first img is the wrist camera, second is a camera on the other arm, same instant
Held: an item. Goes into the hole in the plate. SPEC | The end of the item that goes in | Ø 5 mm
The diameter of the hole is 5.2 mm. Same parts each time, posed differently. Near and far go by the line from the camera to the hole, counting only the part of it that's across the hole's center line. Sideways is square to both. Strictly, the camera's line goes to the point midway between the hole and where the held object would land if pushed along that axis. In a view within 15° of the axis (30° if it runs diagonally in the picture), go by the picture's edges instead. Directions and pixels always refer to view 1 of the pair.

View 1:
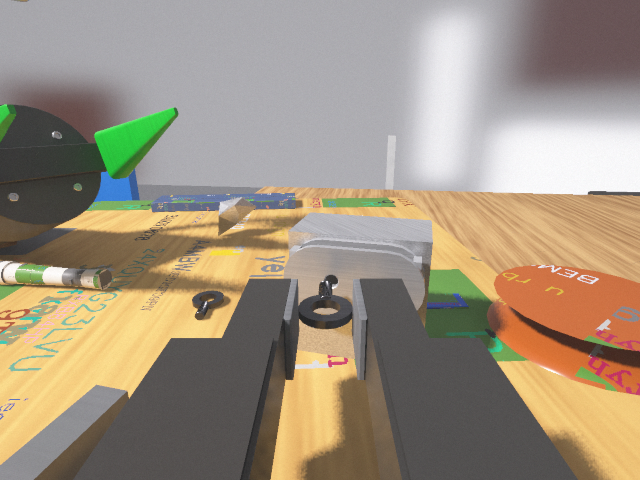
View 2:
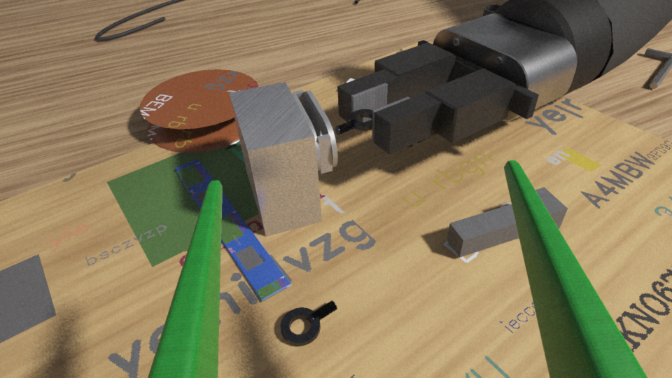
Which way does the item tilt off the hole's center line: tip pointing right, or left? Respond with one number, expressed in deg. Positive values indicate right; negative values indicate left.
-13
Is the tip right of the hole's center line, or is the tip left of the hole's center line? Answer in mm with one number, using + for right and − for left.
-1.0
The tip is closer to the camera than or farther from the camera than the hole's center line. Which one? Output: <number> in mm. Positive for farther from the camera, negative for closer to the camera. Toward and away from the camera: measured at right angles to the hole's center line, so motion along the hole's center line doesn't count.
-0.5
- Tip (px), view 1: (325, 285)

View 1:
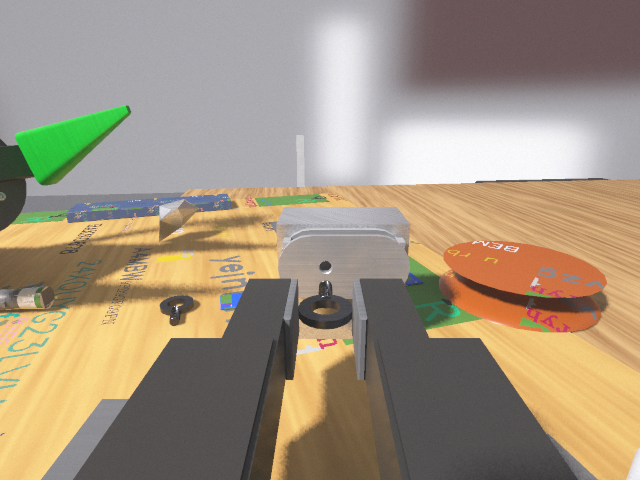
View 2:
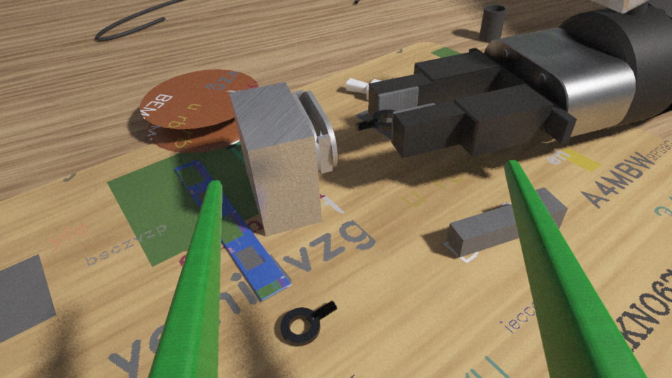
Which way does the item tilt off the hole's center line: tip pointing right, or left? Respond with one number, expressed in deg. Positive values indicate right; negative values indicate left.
0
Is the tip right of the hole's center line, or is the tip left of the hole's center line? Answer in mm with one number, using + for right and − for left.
0.0
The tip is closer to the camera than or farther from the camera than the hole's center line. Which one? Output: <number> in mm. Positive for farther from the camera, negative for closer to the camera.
0.0
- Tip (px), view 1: (325, 285)

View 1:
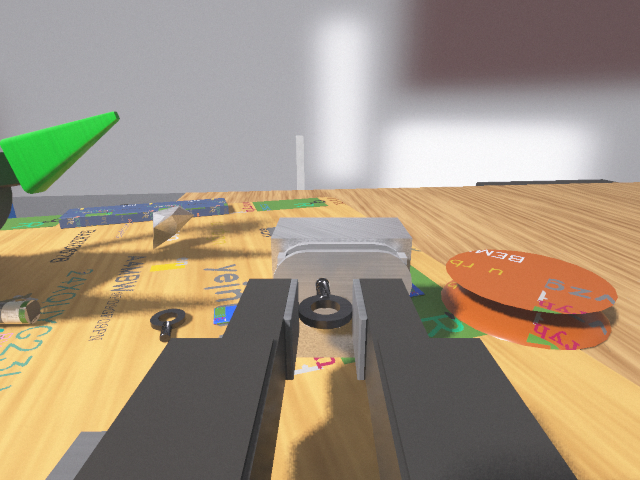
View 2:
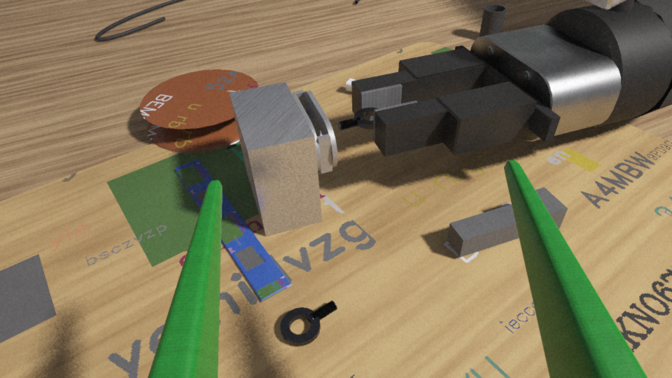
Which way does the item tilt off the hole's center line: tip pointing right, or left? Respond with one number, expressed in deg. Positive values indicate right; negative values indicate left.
-3
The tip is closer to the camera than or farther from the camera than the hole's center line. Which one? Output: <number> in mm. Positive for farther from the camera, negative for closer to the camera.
-3.0
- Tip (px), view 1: (322, 286)

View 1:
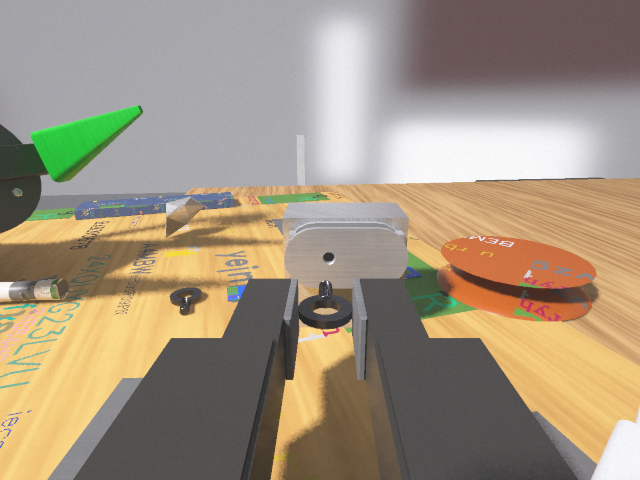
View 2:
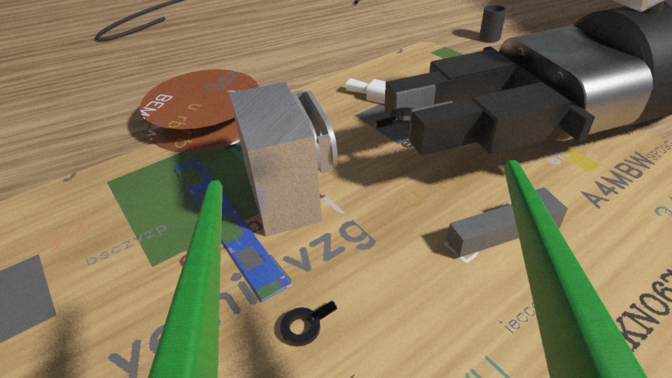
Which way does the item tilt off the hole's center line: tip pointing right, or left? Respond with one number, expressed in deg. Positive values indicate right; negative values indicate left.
0
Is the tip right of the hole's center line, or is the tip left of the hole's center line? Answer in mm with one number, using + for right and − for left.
-1.5
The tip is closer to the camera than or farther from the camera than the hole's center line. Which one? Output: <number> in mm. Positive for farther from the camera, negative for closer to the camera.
0.1
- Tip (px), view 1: (325, 285)

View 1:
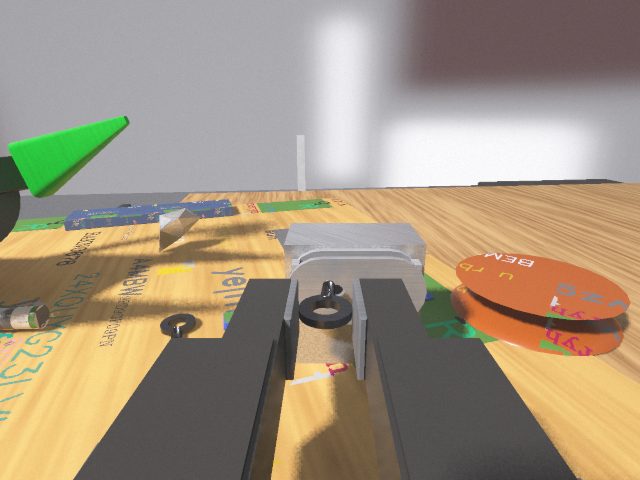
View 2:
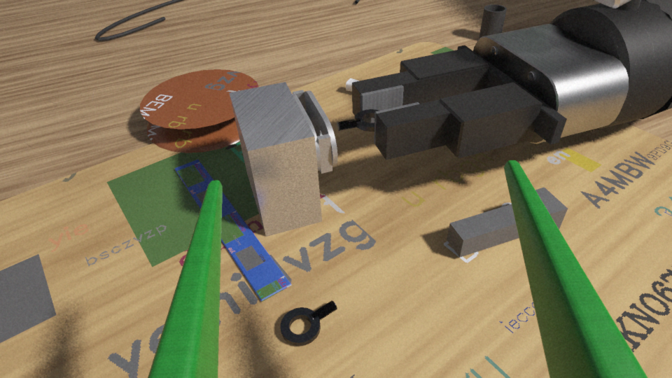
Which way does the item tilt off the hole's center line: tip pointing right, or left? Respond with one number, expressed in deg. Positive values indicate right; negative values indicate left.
4
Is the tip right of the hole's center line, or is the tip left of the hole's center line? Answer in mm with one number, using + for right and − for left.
-2.9
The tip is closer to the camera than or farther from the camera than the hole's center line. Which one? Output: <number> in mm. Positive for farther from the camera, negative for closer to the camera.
-5.4
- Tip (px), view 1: (328, 285)
